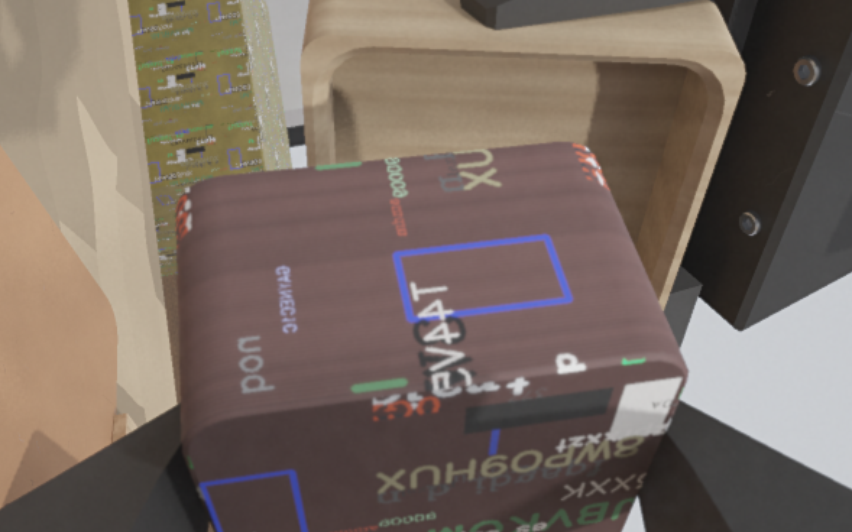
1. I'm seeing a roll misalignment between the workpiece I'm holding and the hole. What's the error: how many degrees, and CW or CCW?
2° CCW
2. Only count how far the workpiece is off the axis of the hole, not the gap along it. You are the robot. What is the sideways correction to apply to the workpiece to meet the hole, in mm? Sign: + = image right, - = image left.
+18.5 mm
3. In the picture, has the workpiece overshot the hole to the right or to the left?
It has overshot to the left.
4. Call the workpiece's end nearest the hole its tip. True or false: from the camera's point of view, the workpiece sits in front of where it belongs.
True
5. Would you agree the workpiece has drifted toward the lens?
Yes
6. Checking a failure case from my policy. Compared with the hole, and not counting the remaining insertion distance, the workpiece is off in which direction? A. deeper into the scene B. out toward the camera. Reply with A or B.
B
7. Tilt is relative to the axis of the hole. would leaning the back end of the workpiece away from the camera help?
no
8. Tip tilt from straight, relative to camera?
5° toward the camera.
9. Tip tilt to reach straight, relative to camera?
5° away from the camera.
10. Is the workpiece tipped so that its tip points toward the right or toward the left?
Its tip points toward the left.
